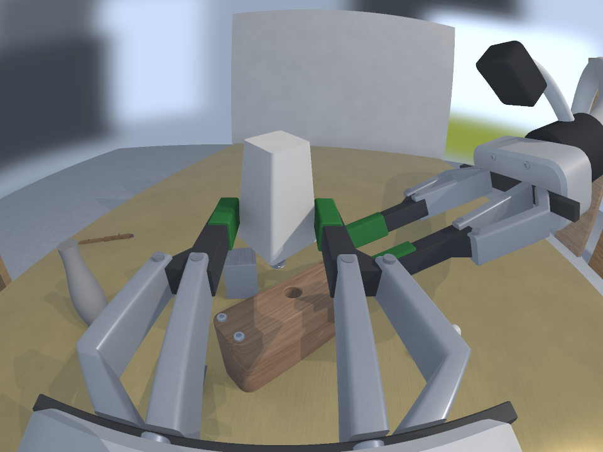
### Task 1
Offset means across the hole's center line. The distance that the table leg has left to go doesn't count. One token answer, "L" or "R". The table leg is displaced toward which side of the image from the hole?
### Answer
L

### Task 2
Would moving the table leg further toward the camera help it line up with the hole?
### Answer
Yes

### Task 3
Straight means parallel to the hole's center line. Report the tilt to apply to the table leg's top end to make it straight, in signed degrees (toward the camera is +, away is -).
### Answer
-12°
